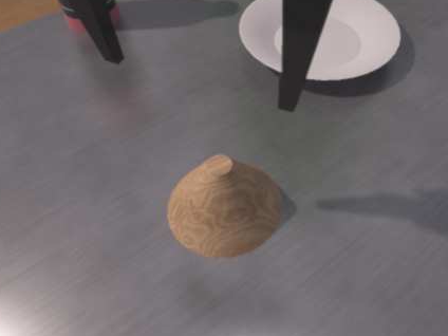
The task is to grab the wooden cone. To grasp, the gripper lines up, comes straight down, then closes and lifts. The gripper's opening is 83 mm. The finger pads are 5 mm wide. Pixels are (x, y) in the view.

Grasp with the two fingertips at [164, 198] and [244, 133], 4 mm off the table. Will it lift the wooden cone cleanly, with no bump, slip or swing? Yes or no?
No
